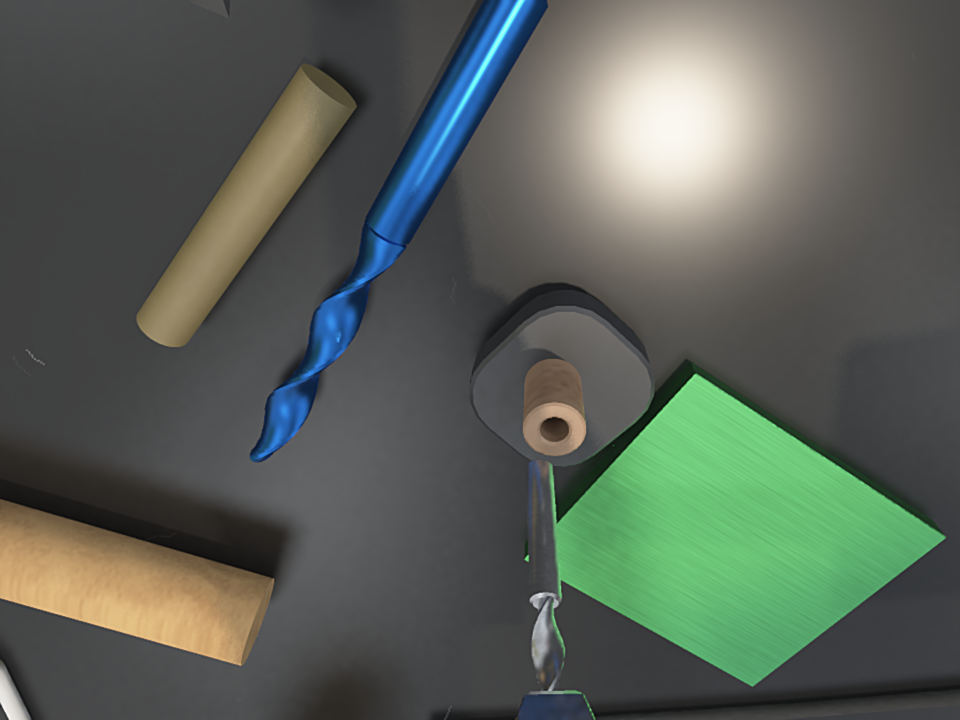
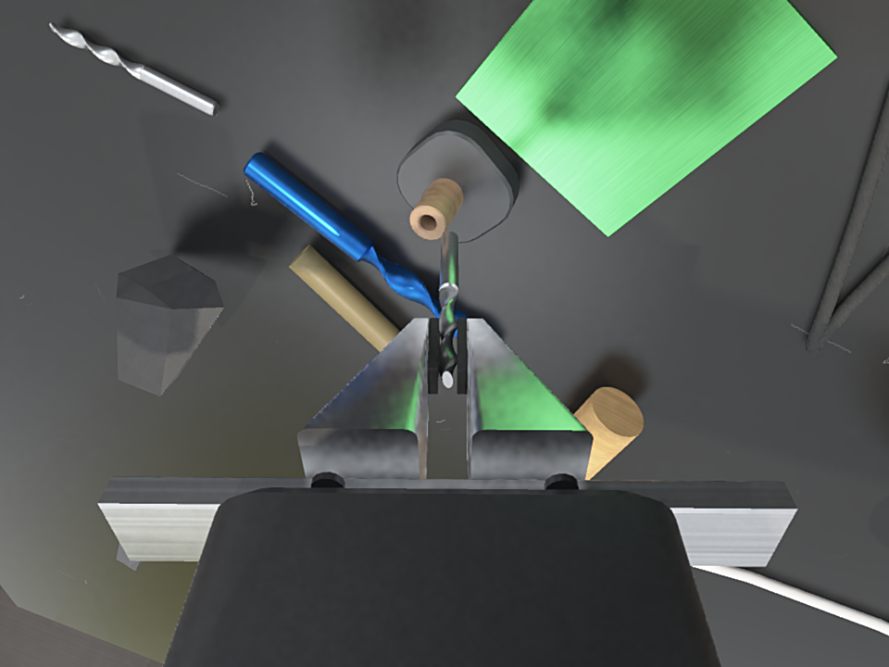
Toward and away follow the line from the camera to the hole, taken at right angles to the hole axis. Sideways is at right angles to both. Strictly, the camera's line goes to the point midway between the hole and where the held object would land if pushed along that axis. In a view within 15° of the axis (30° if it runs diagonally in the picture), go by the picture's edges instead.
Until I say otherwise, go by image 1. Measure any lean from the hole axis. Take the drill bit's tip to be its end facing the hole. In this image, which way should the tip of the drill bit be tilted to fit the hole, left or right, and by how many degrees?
Right, 2 degrees
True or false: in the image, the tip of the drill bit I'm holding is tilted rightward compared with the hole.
False
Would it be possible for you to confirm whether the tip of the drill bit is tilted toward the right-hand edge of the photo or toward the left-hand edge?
It is tilted toward the left-hand edge.
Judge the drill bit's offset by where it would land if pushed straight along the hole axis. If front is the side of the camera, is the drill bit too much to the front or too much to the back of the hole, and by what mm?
Too much to the back, 6.5 mm.
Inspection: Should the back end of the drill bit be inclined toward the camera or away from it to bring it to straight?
The back end should be inclined 17° toward the camera.
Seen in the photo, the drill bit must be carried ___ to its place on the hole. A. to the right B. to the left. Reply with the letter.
A
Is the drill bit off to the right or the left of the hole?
It's off to the left.
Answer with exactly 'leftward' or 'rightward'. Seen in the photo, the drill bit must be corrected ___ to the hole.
rightward
